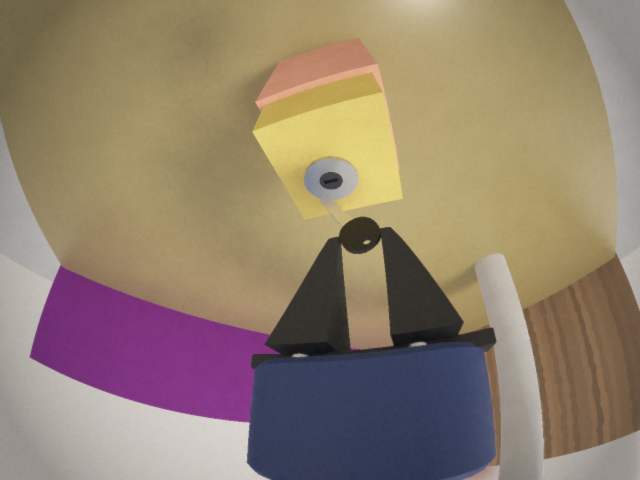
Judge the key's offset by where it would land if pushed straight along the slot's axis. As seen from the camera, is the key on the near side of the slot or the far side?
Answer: far
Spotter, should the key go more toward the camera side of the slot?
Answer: Yes
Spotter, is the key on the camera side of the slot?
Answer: No
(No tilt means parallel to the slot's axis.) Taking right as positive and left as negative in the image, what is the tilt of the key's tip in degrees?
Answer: -28°
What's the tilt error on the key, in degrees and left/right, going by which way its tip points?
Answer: 28° left
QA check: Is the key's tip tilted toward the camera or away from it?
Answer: The tip is tilted 11° away from the camera.
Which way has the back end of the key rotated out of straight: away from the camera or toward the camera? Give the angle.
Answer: Toward the camera, 11°
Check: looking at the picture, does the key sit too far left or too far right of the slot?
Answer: Too far left
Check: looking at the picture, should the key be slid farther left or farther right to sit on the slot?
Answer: Farther right
